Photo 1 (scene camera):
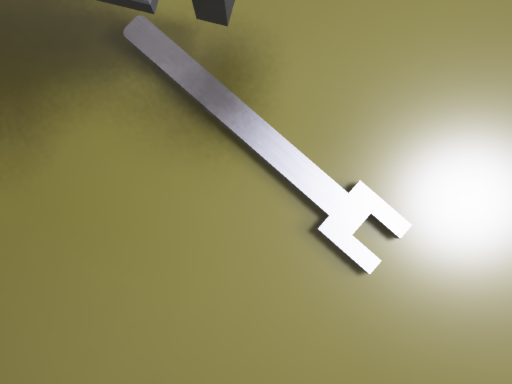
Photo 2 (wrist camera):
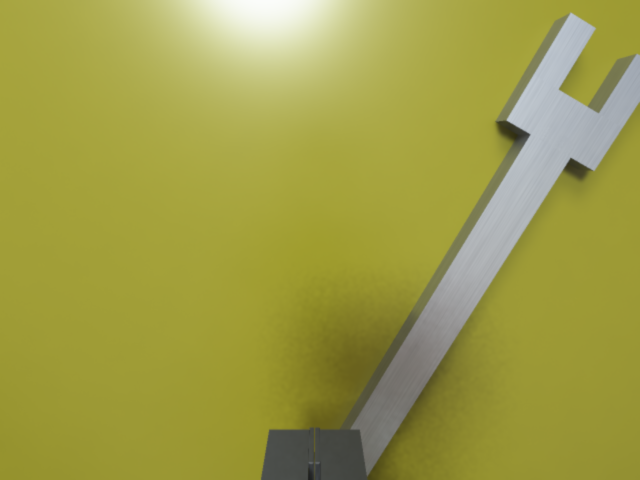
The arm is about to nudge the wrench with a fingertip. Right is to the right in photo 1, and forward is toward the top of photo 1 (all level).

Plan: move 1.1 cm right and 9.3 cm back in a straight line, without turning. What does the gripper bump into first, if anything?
Nothing
